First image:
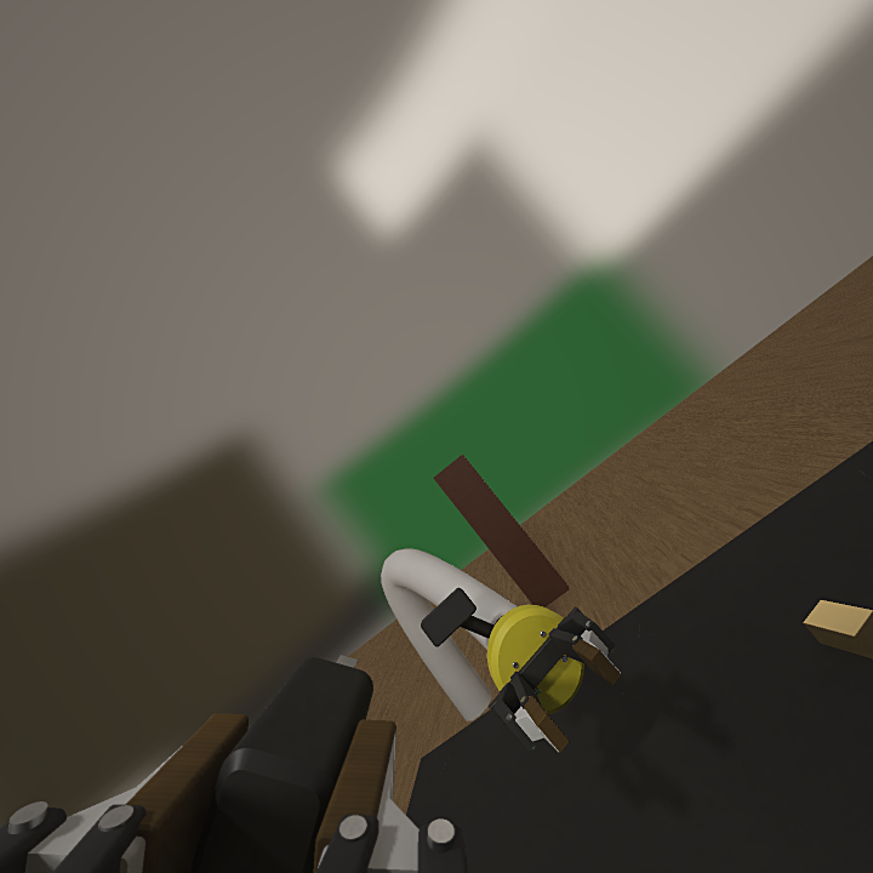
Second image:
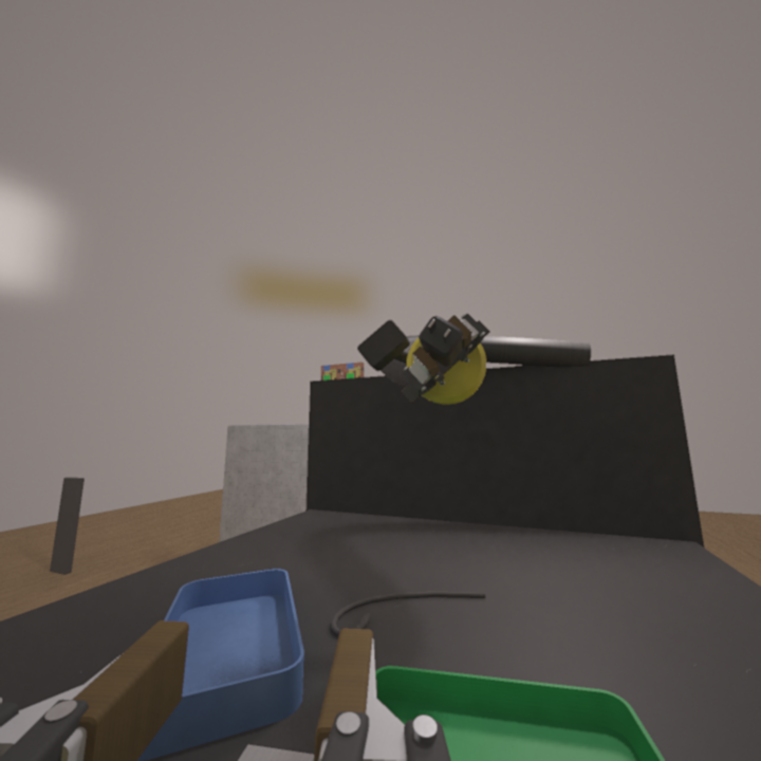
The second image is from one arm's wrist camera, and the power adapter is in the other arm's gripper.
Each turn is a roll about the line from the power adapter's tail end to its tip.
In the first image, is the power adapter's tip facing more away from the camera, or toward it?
Away
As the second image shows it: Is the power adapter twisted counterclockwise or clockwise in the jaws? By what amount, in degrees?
12° counterclockwise
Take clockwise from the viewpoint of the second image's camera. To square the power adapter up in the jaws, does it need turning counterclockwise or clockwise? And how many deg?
12° clockwise
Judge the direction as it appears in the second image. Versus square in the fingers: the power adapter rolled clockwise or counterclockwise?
Counterclockwise
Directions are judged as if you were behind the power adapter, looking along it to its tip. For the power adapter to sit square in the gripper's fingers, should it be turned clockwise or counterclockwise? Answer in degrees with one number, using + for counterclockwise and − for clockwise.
12
